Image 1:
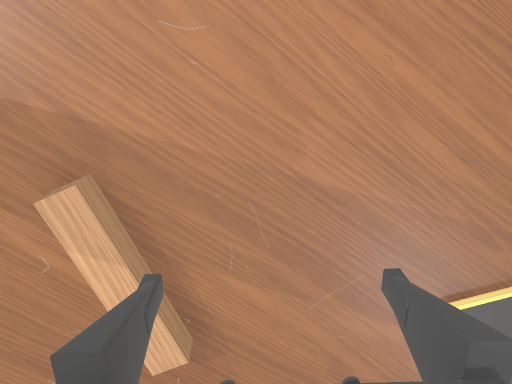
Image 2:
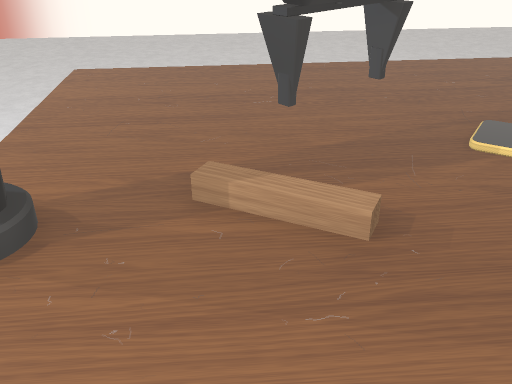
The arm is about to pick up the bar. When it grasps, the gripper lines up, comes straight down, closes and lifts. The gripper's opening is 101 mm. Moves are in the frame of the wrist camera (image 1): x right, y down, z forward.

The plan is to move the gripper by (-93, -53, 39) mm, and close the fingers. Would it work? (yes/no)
no

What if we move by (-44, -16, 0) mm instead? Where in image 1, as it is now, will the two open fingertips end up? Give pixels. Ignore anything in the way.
(66, 250) and (286, 245)

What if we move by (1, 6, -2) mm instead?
(162, 299) and (384, 293)

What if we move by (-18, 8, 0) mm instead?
(124, 302) and (343, 297)

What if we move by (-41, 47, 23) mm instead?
(95, 364) and (288, 359)
